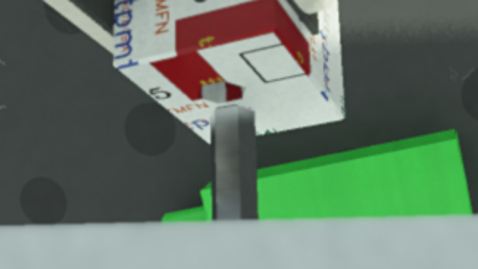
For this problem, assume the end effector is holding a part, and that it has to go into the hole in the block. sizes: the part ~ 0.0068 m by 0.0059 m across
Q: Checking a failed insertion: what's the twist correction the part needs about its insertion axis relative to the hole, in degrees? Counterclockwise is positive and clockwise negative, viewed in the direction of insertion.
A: 6°
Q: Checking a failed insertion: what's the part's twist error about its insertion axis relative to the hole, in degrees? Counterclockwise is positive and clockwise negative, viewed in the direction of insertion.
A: -6°
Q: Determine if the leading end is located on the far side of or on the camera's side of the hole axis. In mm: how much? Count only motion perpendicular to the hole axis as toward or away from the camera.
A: 0.3 mm to the far side
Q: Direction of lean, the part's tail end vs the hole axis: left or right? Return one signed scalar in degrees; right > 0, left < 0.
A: 0
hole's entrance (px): [221, 92]
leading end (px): [232, 112]
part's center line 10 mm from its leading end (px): [233, 177]
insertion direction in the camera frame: [-0.01, -0.95, 0.30]
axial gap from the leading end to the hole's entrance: 3.0 mm
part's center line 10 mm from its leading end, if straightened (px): [233, 177]
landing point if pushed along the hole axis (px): [231, 93]
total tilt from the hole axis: 0 degrees
